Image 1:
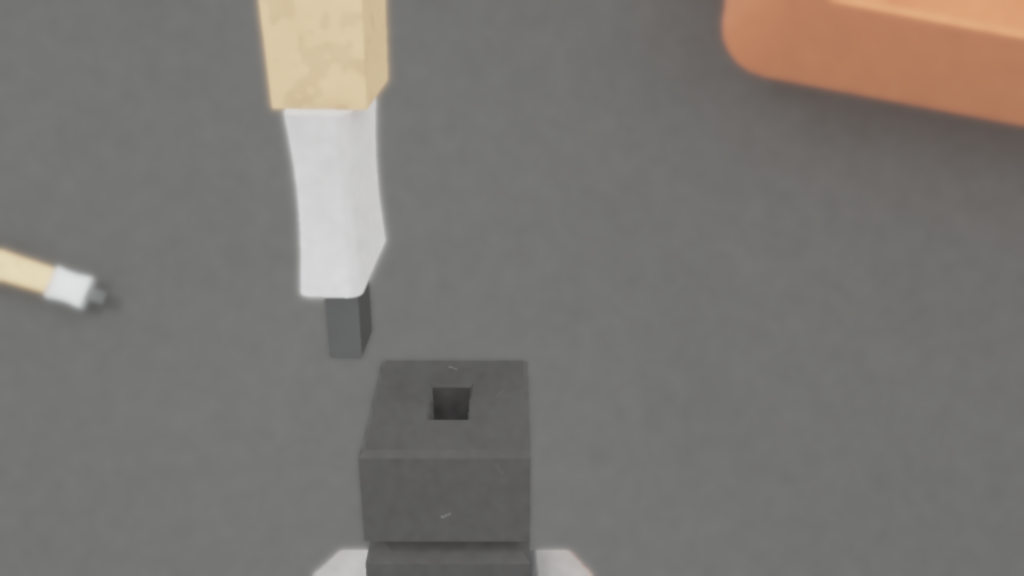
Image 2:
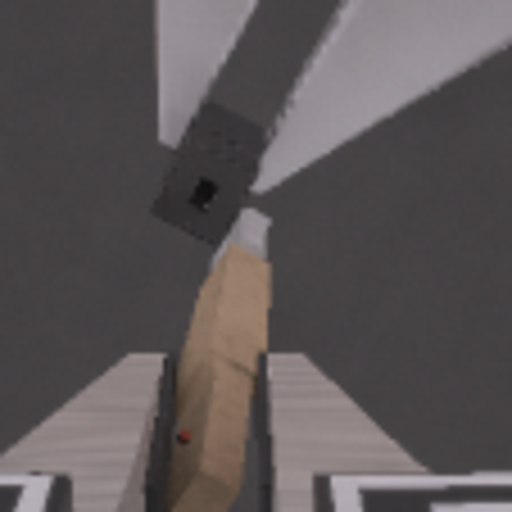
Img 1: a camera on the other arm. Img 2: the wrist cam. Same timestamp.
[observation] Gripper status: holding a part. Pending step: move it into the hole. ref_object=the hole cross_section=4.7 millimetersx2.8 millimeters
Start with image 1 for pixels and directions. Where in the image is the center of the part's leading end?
[351, 345]

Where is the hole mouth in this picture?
[449, 401]

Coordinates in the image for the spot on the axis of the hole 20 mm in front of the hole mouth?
[442, 131]

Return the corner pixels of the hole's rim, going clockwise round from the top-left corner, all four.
[432, 385], [470, 385], [468, 418], [428, 418]

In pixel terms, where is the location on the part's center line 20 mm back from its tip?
[330, 61]

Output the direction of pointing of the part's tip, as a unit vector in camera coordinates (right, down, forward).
[0.00, 0.91, 0.41]

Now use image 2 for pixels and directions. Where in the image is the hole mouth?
[203, 194]

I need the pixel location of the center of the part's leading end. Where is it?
[242, 227]

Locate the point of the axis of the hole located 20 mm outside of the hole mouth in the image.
[190, 245]

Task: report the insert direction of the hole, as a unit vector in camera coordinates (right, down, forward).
[0.03, -0.39, 0.92]

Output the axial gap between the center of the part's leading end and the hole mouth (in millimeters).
4.5 mm

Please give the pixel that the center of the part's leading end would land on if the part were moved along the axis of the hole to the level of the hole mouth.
[244, 216]

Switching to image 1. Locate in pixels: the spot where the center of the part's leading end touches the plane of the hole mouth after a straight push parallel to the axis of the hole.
[355, 400]

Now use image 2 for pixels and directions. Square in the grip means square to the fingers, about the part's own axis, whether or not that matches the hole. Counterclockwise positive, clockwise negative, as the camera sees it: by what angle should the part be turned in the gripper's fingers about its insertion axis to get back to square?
30.7°

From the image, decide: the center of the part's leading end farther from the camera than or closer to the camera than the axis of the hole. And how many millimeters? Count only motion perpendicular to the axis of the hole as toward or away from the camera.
Farther, 2.1 mm

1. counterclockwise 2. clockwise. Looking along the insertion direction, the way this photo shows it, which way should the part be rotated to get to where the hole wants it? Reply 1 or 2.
1

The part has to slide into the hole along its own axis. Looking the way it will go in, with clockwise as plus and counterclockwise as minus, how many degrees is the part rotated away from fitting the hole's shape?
+3.0°

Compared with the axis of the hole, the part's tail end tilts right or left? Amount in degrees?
0.0°

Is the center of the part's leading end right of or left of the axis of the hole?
Right
